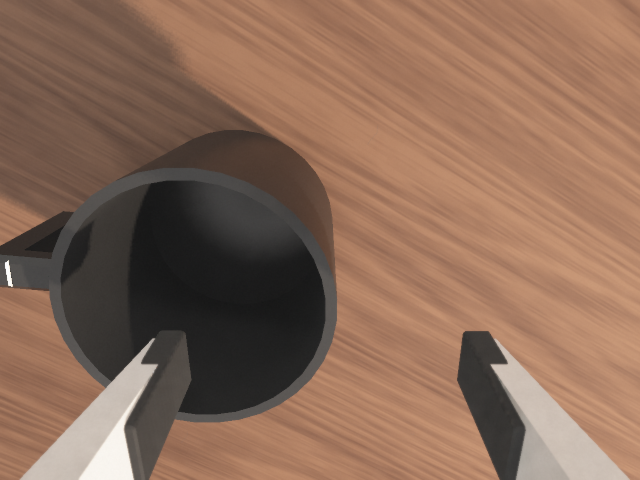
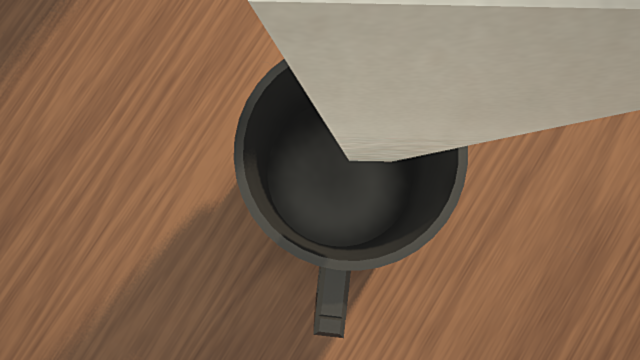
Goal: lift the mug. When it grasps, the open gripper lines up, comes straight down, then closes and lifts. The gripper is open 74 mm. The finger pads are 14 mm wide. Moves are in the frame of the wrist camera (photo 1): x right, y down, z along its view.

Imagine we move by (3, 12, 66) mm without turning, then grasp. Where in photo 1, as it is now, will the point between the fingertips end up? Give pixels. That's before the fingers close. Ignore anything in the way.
(330, 343)

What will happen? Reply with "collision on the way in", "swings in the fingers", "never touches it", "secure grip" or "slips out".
collision on the way in

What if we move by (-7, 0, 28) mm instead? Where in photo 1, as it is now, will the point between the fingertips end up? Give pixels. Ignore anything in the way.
(302, 334)

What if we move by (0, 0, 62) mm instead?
(322, 317)

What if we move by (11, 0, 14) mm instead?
(360, 344)

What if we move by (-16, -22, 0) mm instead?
(264, 274)

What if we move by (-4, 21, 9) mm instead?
(309, 421)

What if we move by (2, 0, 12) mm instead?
(329, 346)

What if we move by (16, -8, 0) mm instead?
(383, 326)
